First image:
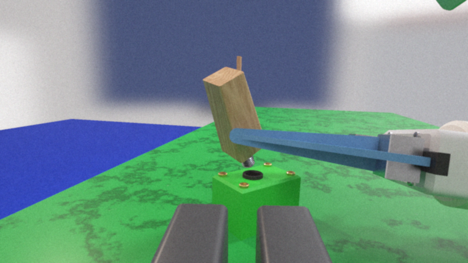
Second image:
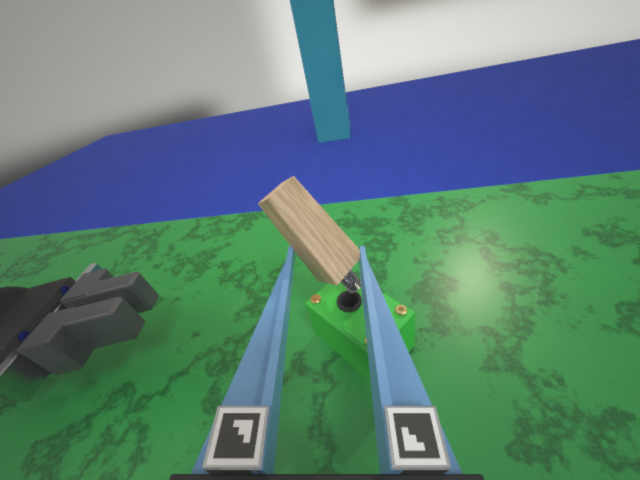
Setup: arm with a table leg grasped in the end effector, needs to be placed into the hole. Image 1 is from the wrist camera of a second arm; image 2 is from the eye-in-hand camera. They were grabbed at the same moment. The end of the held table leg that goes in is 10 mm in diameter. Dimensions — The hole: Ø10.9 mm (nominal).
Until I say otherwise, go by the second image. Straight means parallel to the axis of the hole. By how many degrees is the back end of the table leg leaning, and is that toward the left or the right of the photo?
26°, toward the left.
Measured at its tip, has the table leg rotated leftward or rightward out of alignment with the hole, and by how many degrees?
Rightward, 26°
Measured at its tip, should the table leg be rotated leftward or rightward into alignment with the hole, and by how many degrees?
Leftward, 26°
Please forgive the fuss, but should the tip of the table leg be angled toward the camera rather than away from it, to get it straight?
No
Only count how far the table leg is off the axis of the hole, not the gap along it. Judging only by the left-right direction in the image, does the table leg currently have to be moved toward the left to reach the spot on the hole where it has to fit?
Yes
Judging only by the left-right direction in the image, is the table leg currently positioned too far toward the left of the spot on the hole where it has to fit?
No
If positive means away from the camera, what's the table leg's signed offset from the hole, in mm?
+3.3 mm
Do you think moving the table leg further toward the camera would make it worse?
No
